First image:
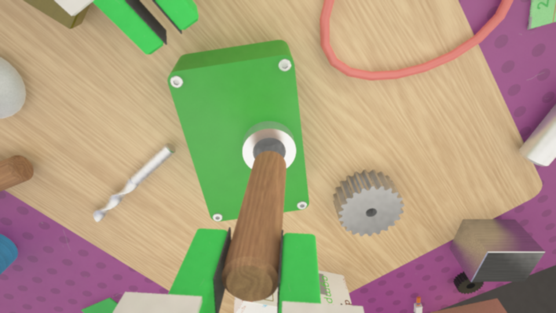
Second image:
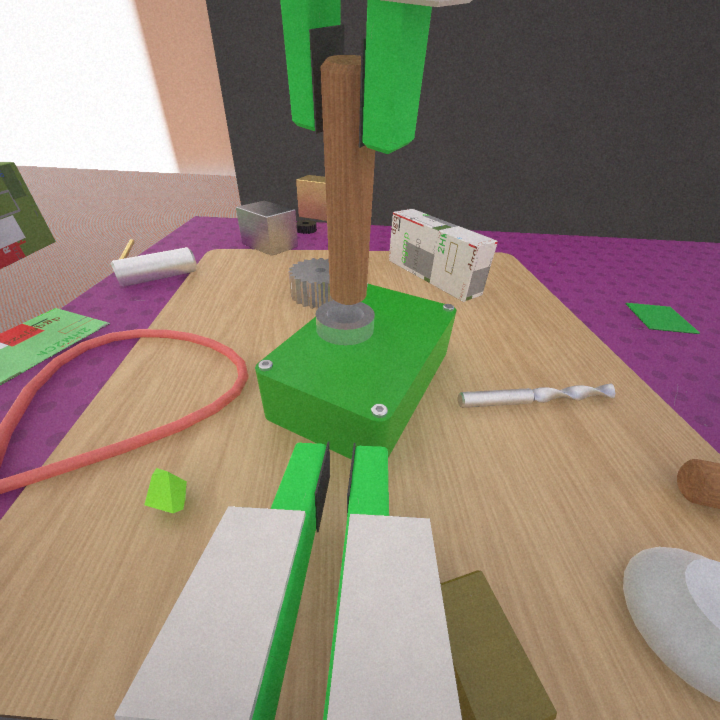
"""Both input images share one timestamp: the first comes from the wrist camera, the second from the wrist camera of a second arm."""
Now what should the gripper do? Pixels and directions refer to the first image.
Swing the grasped round peg's tail end 6° right and 10° to the far side, pivoting on its leading end. Move the grasped round peg 2.5 mm to the near side. Then slide it straight in.
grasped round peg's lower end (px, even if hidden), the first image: (270, 164)
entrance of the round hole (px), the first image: (269, 152)
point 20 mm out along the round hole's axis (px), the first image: (270, 171)
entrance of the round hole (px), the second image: (345, 313)
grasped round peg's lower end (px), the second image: (348, 295)
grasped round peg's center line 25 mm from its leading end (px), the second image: (348, 254)
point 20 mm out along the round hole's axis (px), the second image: (345, 279)
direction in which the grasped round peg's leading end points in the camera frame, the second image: [-0.03, 0.63, 0.78]
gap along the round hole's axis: 10.0 mm
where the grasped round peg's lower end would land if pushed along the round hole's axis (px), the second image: (348, 311)
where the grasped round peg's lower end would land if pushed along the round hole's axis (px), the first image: (269, 155)
